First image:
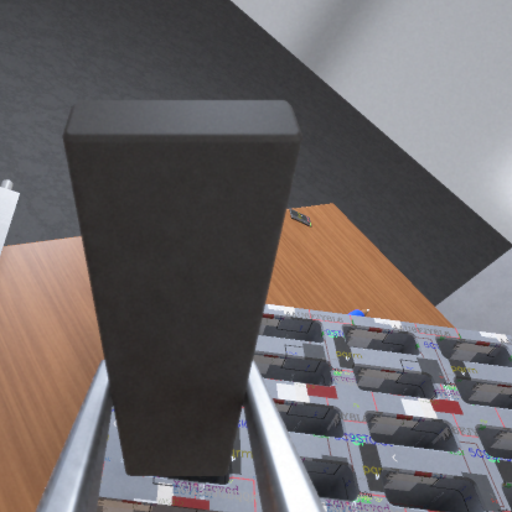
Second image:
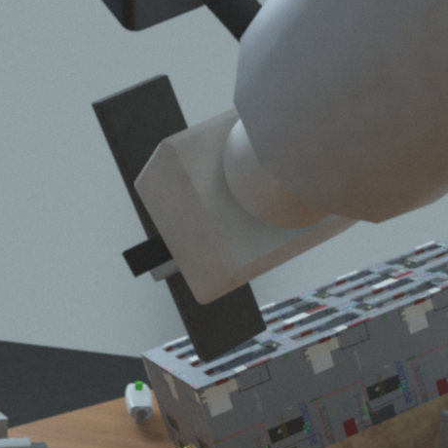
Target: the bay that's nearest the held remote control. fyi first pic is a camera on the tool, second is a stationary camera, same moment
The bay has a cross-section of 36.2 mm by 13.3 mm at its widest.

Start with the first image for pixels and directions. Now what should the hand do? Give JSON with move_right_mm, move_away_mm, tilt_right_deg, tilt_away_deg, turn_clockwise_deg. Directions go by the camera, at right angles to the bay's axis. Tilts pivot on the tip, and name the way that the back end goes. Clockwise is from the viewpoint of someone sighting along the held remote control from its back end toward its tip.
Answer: {"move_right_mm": 1.8, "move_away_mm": 5.0, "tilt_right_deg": 5, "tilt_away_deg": 5, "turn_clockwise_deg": 5}
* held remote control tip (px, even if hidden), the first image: [176, 458]
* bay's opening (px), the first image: [181, 460]
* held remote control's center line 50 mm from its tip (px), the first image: [177, 385]
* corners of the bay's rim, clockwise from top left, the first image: [135, 437], [229, 449], [230, 484], [130, 472]
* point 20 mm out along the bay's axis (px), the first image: [188, 433]
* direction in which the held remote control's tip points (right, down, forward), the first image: [0.00, 0.70, 0.71]
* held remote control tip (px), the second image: [233, 344]
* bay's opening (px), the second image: [241, 360]
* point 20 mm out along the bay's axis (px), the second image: [229, 322]
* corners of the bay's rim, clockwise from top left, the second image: [203, 371], [269, 345], [279, 349], [211, 376]
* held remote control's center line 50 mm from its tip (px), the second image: [195, 250]
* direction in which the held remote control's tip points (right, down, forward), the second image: [0.32, 0.89, 0.33]
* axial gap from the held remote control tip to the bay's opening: 0.0105 m
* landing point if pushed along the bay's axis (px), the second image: [239, 364]
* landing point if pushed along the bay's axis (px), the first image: [173, 472]
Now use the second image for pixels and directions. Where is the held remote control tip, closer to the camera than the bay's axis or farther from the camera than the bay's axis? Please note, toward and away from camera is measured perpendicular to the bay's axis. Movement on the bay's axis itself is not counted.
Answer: closer
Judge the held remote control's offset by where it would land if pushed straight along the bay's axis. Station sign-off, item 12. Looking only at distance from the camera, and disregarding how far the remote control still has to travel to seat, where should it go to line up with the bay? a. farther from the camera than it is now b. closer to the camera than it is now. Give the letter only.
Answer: a
